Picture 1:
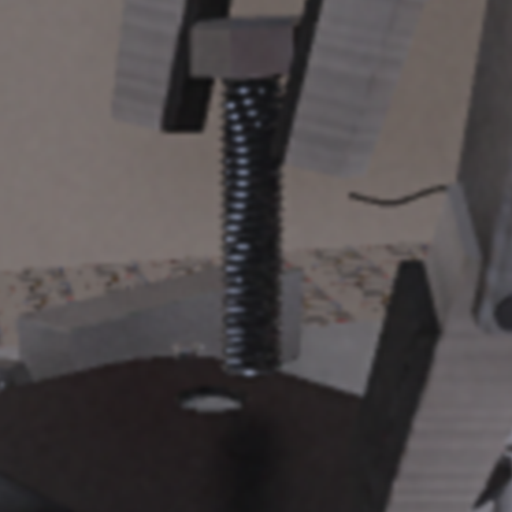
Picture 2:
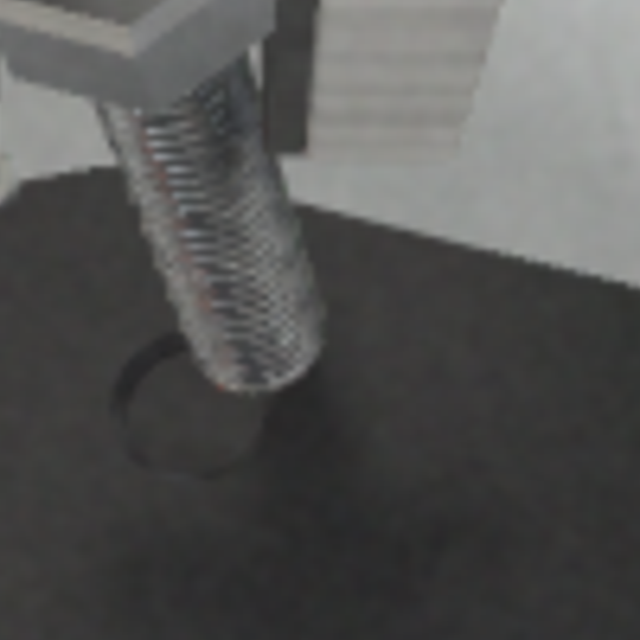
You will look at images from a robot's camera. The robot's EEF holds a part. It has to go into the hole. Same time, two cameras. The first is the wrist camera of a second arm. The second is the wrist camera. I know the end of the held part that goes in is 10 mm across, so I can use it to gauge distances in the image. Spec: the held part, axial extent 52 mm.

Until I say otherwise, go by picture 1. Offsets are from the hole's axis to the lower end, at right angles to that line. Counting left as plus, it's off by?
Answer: -6 mm
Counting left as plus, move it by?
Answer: 6 mm
